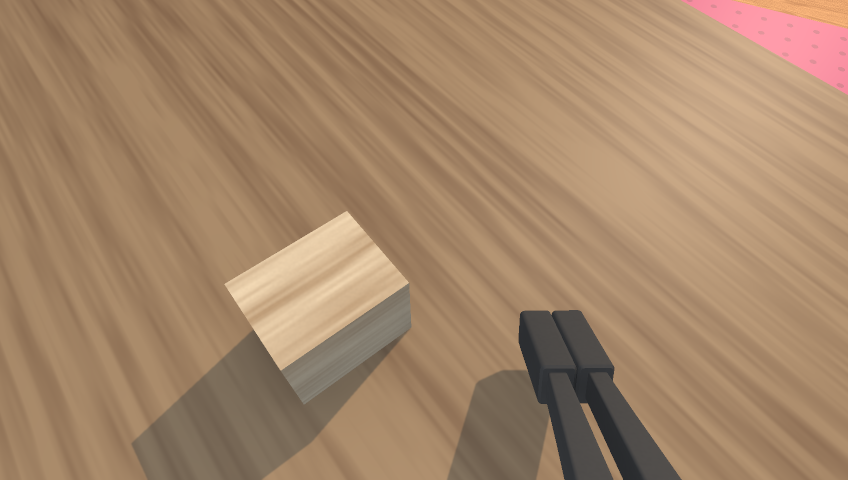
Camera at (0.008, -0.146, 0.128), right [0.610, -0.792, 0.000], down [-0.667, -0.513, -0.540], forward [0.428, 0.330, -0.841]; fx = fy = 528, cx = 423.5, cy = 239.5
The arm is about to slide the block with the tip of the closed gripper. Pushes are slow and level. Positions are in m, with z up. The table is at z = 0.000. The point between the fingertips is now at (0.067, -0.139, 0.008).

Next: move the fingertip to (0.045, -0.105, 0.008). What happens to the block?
It slides along with almost no turn.
